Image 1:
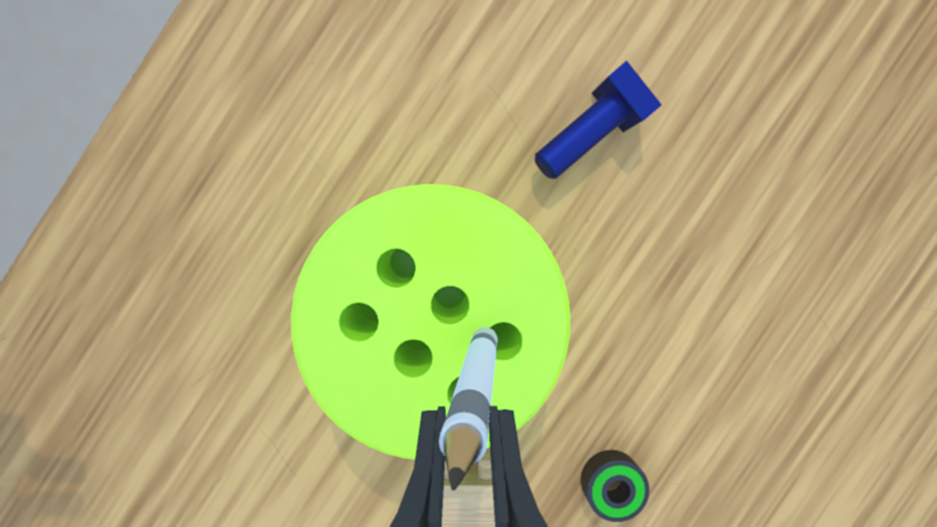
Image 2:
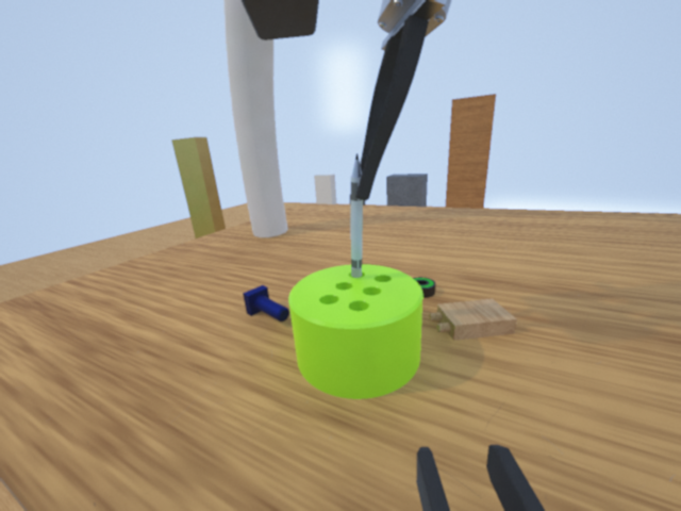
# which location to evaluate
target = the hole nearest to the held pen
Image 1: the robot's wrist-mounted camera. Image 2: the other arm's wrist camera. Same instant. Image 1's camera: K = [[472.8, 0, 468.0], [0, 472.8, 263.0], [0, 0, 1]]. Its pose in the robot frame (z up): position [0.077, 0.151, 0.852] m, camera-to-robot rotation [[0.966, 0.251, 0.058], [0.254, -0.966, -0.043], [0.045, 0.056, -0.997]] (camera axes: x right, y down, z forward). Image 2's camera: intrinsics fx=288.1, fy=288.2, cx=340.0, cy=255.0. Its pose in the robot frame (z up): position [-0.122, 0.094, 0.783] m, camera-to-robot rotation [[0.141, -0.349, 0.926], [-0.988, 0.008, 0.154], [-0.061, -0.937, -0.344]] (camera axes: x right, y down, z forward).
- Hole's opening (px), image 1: [503, 341]
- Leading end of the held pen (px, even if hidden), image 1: [484, 338]
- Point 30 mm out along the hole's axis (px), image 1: [515, 363]
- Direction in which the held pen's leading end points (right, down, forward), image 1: [0.08, -0.08, 0.99]
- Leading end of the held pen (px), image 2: [356, 275]
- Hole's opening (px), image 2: [356, 274]
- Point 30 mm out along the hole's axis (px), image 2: [355, 241]
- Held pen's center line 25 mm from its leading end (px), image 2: [356, 249]
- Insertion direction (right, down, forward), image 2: [0.06, 0.94, 0.34]
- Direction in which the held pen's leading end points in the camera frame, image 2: [0.02, 0.89, 0.46]
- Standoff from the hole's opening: 1.8 mm
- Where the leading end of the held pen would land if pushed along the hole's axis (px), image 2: [356, 277]
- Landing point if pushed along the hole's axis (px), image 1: [484, 337]
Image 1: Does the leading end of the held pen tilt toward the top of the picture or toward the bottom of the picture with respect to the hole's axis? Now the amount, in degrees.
1° up
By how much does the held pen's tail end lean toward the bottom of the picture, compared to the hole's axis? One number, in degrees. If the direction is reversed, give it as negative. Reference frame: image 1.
1
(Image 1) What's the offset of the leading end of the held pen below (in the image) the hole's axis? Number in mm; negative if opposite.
-1.5
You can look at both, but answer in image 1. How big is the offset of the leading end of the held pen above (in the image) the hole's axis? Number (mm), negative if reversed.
1.5
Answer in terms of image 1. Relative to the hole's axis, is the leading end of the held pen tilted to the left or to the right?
Right
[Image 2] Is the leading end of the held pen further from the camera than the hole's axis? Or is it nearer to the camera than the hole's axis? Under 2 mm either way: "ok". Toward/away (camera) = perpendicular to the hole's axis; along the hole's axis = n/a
Nearer
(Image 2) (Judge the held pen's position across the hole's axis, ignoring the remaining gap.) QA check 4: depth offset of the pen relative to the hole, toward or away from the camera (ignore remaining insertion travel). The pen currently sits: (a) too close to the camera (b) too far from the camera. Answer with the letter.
a
